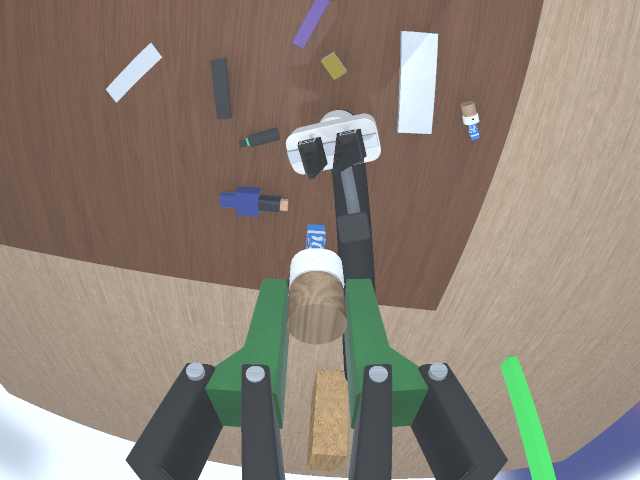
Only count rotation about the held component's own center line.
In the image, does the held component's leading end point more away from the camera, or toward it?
away
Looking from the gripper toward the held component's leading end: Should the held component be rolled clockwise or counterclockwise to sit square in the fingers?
counterclockwise
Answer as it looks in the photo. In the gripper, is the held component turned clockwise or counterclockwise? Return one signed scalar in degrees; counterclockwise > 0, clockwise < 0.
-5
